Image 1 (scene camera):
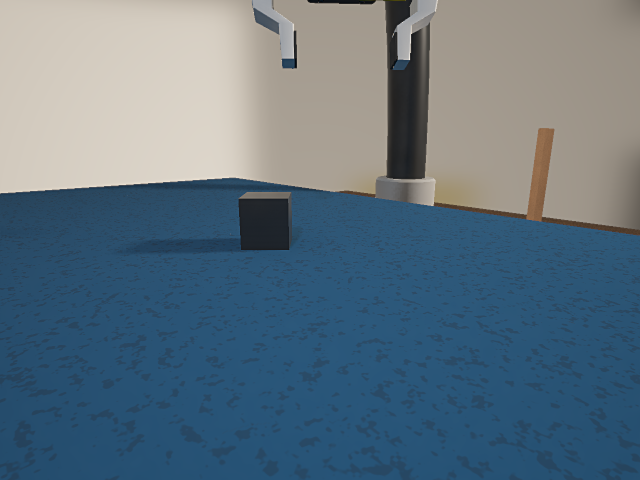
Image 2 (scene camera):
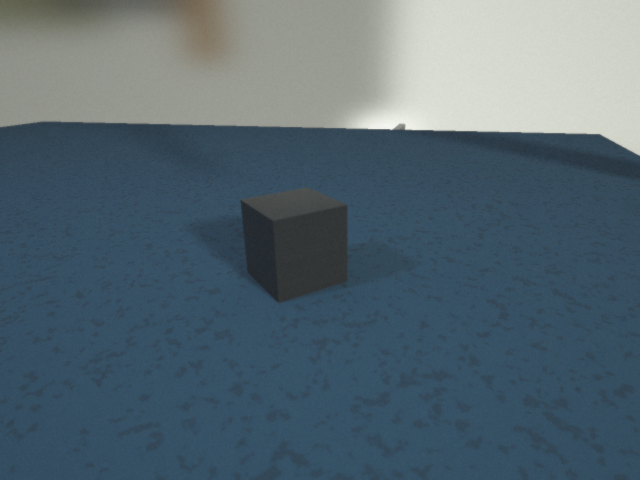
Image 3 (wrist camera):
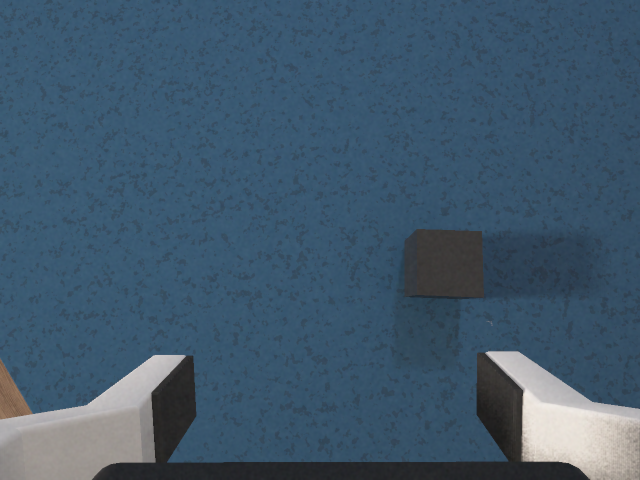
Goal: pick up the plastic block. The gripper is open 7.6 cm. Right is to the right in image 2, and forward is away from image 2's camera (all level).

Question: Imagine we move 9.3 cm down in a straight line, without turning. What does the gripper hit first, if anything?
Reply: Nothing
